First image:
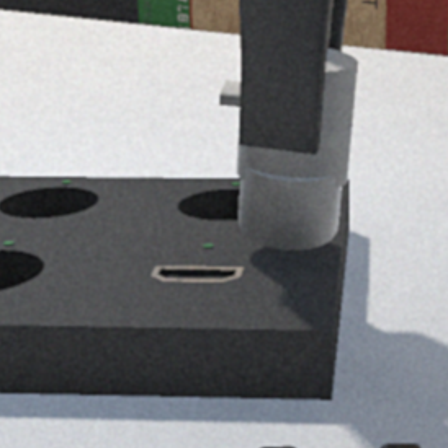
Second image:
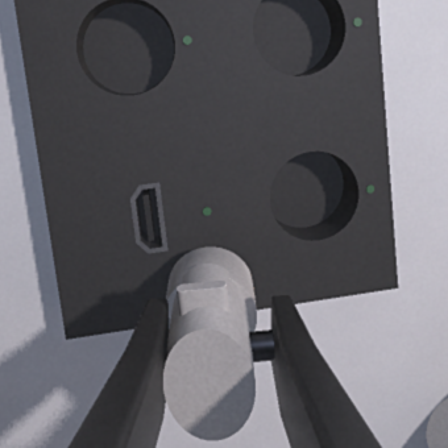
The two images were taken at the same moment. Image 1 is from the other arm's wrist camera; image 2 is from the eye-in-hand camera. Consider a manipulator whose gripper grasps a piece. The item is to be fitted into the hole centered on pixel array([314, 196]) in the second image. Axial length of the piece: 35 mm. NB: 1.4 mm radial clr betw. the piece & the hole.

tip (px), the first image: (287, 227)
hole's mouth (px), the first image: (227, 204)
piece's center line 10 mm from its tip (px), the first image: (291, 181)
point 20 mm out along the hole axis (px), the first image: (224, 117)
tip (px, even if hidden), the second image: (210, 284)
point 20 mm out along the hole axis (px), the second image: (342, 218)
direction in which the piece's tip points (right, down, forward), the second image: [-0.01, -0.21, 0.98]
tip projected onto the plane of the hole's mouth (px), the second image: (208, 276)
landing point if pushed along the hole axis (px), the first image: (288, 250)
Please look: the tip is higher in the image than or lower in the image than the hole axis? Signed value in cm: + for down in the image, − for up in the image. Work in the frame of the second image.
1.91
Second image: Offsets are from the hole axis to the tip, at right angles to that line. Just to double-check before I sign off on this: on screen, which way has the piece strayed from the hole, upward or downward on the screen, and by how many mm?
Downward, 19.1 mm
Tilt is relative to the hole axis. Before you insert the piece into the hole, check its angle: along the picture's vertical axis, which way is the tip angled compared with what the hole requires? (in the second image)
Up
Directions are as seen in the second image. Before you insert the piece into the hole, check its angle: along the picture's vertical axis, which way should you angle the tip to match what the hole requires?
Down
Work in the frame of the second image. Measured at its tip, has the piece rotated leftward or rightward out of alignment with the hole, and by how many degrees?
Rightward, 6°
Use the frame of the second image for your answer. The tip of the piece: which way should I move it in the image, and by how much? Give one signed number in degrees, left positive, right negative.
6°
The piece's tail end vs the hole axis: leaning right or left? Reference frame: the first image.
right
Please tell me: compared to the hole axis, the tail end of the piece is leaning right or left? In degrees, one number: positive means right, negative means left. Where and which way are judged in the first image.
4
